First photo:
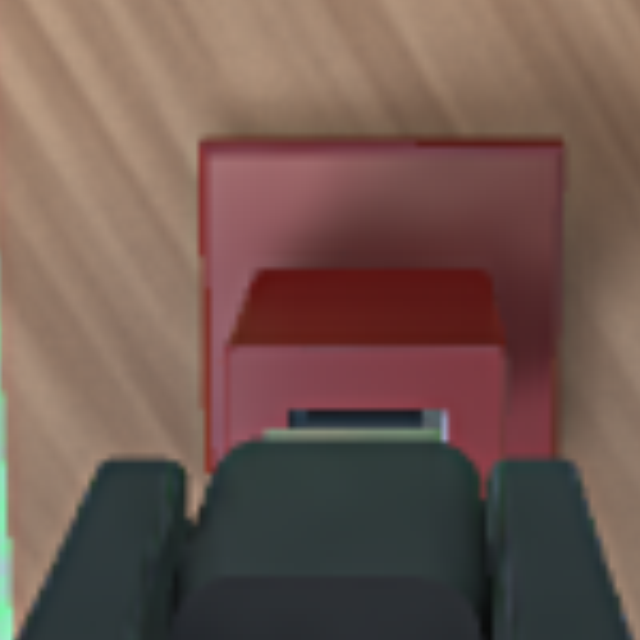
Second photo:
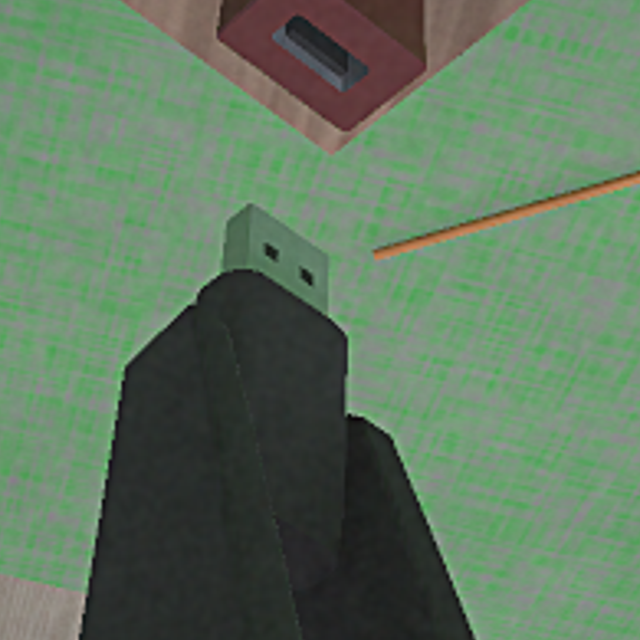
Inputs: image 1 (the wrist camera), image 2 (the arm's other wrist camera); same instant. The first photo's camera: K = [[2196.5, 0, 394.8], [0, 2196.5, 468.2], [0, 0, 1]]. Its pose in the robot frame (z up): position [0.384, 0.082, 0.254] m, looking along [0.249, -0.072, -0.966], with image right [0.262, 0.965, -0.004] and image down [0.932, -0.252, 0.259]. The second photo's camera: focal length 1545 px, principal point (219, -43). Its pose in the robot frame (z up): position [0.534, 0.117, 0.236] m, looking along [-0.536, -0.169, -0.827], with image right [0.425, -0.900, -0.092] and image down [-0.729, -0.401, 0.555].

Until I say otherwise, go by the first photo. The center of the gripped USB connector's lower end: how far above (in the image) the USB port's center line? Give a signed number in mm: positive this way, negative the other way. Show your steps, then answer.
Tip at (353, 459), USB port at (365, 439)
Gap along the axis ≈ 28.6 mm
Pushed straight in, it lands at (361, 369)
Its miss has a component of 70.7 px up in the image
Scale that way ≈ 11.98 px/mm
Offset = 70.7 / 11.98 = 5.9 mm
Final answer: 5.9

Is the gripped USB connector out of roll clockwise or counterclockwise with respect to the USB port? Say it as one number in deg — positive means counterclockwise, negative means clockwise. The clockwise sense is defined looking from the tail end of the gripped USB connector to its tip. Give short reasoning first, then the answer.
Across its tip, its midline runs from (265, 458) to (441, 459)
Matched to the USB port, that would run from (265, 458) to (441, 459)
So it's rolled about 0°
Final answer: 0

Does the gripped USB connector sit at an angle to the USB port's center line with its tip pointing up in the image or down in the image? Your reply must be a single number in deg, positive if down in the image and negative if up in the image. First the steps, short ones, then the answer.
Tip at (353, 459)
30 mm back along its center line: (334, 597)
If it were straight, that would be at (340, 597)
The difference has a component of 0.5 px down in the image
At about 17.24 px/mm, that's 0.5 / 17.24 = 0.0 mm
Its tail end leans asin(0.0 / 30) = 0° that way
Final answer: 0

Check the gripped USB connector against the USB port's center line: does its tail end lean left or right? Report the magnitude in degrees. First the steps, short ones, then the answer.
Tip at (353, 459)
30 mm back along its center line: (334, 597)
If it were straight, that would be at (340, 597)
The difference has a component of 6.8 px left
At about 18.13 px/mm, that's 6.8 / 18.13 = 0.4 mm
Its tail end leans asin(0.4 / 30) = 1° that way, so its tip points right
Final answer: left, 1°
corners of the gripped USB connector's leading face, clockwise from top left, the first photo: (265, 426), (441, 427), (440, 491), (266, 490)
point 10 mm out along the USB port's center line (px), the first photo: (362, 471)
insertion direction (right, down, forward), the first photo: [0.00, -0.26, 0.97]
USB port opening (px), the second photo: (321, 53)
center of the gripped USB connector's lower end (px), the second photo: (278, 238)
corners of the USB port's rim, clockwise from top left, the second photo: (269, 37), (297, 12), (372, 70), (343, 93)
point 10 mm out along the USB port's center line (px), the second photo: (318, 103)
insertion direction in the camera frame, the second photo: [0.09, -0.55, 0.83]
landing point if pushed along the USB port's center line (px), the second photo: (291, 81)

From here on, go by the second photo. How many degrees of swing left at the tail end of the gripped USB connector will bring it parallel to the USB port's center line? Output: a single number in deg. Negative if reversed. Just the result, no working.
1
